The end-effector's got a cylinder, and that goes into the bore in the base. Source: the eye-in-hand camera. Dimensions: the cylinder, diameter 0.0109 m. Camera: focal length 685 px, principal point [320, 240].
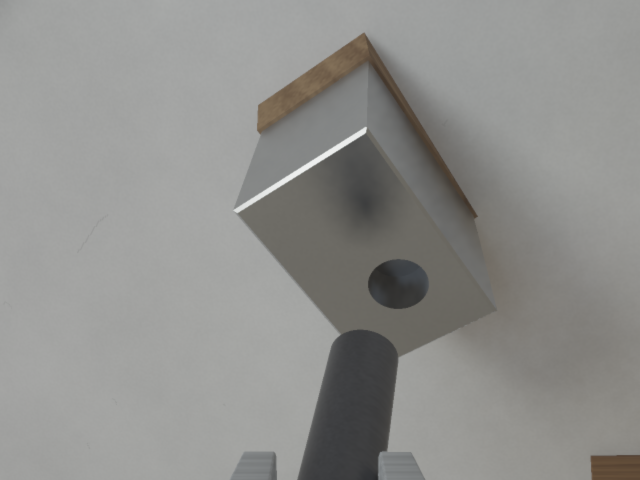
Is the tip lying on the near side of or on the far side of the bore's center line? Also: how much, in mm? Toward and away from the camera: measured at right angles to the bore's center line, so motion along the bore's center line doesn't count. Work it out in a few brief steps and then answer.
Tip at [363, 356], bore at [398, 284]
Gap along the axis ≈ 24.2 mm
Pushed straight in, it lands at [365, 271]
Its miss has a component of 13.4 px to the near side
Scale that way ≈ 4.36 px/mm
Offset = 13.4 / 4.36 = 3.1 mm
Answer: Near side, 3.1 mm
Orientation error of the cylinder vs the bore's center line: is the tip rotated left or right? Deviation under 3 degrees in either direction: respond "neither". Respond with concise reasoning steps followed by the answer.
Tip at [363, 356]
20 mm back along its center line: [345, 454]
If it were straight, that would be at [362, 456]
The difference has a component of 16.5 px left
At about 7.47 px/mm, that's 16.5 / 7.47 = 2.2 mm
Its tail end leans asin(2.2 / 20) = 6° that way, so its tip points right
Answer: Right
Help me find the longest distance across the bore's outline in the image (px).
61 px
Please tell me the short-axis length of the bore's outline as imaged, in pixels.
50 px
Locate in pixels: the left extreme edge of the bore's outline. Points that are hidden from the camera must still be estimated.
[367, 285]
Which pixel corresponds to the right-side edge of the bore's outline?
[429, 284]
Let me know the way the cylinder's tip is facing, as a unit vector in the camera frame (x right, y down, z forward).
[0.18, -0.51, 0.84]
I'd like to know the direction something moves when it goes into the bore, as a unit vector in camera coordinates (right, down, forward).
[0.07, -0.52, 0.85]
